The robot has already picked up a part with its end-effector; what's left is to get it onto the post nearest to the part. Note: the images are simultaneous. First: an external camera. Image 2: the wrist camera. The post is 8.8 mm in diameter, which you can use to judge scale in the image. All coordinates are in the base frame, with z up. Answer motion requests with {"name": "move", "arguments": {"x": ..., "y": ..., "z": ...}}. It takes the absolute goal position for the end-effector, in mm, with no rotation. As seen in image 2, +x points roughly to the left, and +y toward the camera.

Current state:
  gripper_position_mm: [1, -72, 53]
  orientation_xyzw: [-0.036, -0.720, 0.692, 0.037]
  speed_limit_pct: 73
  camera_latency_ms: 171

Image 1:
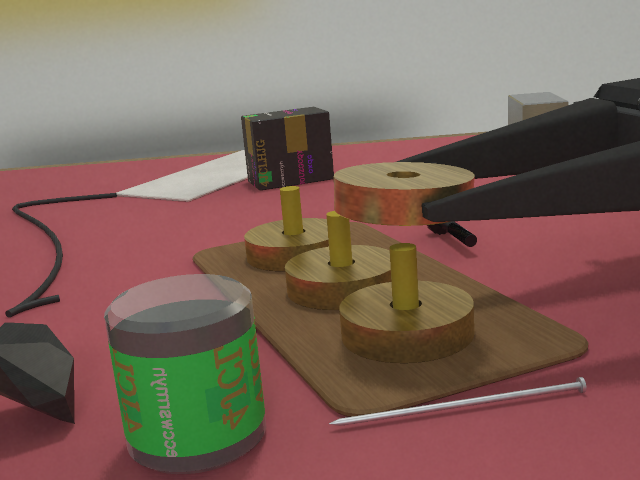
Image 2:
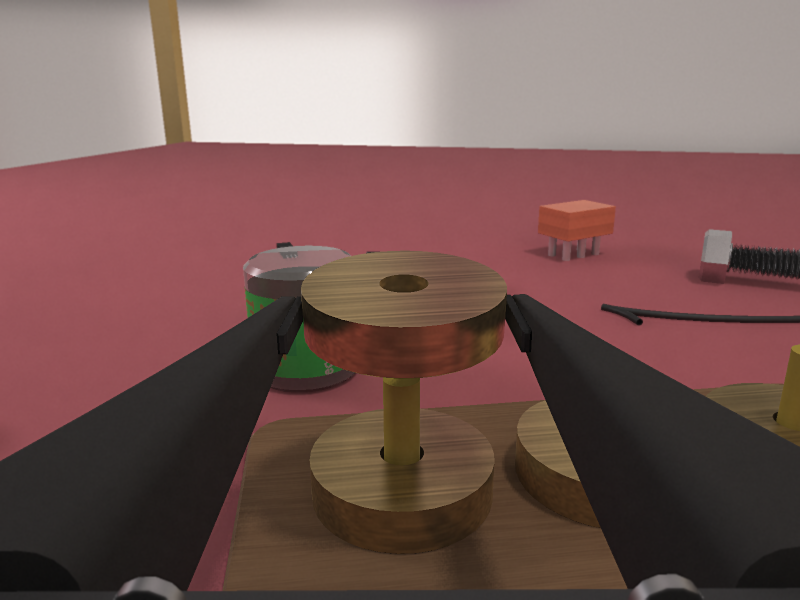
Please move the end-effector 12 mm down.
{"name": "move", "arguments": {"x": 1, "y": -72, "z": 41}}

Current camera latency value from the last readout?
171 ms
